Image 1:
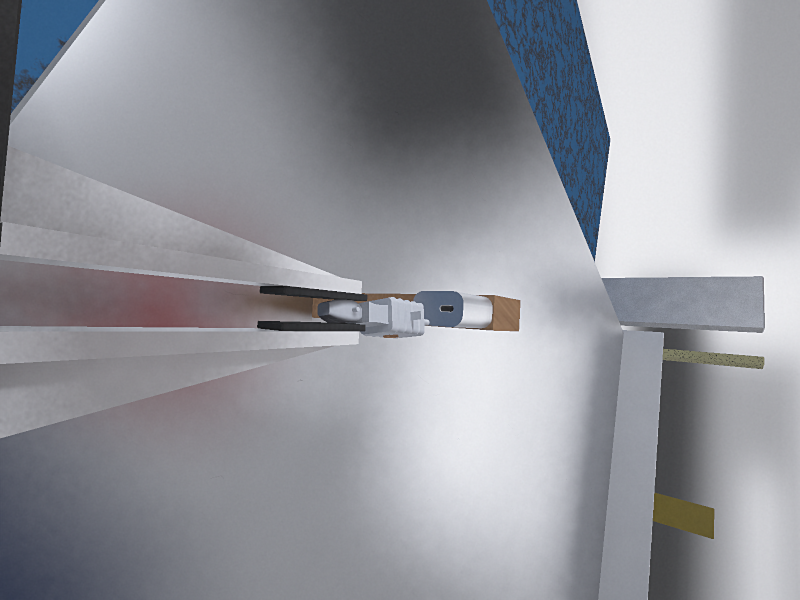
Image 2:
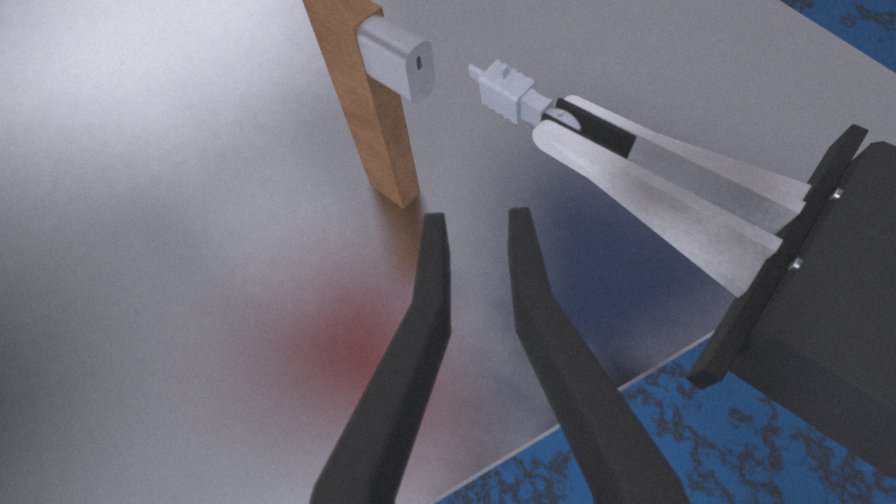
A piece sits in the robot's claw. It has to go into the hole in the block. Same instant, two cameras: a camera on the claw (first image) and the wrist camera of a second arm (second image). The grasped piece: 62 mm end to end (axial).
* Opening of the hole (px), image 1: [446, 308]
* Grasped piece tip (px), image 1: [422, 323]
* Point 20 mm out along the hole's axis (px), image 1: [425, 306]
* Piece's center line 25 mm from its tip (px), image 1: [389, 318]
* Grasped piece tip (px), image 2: [470, 70]
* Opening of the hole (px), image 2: [419, 63]
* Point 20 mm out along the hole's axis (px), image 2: [449, 80]
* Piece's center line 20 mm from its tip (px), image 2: [502, 89]
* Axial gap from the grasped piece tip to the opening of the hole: 26.7 mm
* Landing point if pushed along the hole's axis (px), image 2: [430, 48]
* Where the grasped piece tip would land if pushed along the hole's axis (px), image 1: [451, 324]
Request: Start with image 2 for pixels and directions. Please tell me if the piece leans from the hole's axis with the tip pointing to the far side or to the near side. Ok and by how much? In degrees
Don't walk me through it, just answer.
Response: Far side, 2°
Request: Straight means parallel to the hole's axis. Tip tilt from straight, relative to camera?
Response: 2° away from the camera.
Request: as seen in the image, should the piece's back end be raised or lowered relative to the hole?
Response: it should be raised.
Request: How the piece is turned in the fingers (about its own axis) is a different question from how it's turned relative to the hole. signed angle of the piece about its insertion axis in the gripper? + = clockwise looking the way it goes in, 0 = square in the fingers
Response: -9°
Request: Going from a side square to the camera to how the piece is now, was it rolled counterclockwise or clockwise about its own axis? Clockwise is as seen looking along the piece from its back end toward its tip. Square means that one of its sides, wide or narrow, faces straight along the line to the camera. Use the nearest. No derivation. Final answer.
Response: Clockwise
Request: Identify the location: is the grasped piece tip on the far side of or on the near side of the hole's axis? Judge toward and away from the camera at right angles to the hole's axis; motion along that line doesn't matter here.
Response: Far side
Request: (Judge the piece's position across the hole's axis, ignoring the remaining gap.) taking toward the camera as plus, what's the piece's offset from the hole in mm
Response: -2.9 mm
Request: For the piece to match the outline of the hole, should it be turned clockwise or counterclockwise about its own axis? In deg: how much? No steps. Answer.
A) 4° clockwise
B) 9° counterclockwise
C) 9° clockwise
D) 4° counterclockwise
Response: C
